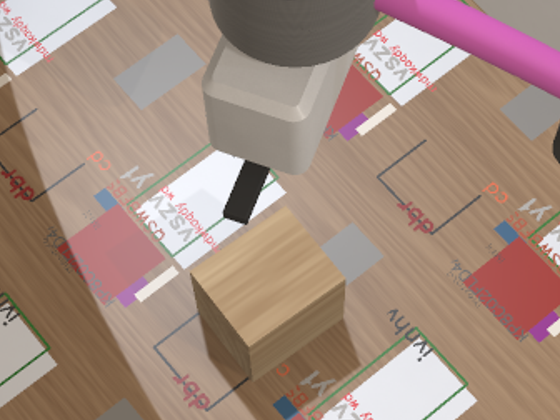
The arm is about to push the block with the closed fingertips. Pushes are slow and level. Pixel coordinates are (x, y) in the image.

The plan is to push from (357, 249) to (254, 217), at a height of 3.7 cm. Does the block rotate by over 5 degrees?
Yes.
